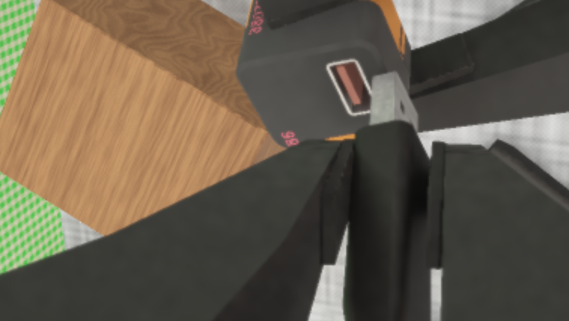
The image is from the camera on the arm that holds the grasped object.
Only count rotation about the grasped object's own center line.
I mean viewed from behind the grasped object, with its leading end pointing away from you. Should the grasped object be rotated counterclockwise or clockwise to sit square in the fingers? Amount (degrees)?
18° clockwise
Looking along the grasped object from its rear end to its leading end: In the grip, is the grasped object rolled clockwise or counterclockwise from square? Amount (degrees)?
18° counterclockwise
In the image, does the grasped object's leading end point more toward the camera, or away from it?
away
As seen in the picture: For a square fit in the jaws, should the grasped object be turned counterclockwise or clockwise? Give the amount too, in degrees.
18° clockwise
